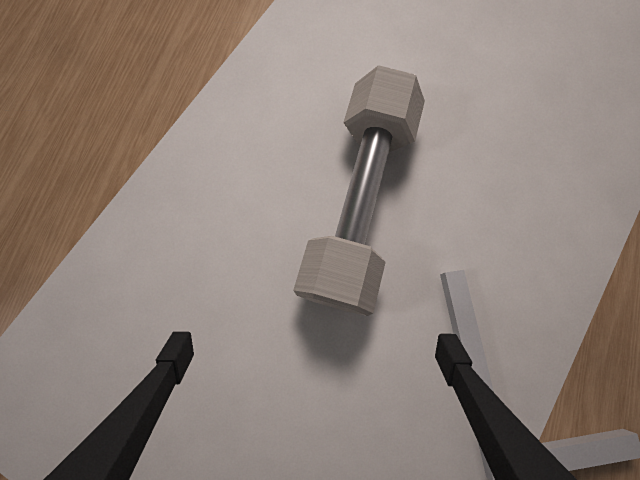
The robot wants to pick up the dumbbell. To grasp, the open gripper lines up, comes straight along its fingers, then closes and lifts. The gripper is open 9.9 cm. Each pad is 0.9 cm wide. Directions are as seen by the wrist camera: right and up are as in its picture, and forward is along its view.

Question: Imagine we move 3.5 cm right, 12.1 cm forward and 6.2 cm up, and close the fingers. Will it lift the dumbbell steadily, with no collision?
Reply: No

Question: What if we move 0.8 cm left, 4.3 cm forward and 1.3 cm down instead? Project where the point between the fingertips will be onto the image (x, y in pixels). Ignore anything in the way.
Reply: (300, 344)

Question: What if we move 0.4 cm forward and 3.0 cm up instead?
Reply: (315, 269)

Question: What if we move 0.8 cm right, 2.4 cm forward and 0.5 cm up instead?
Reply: (332, 319)
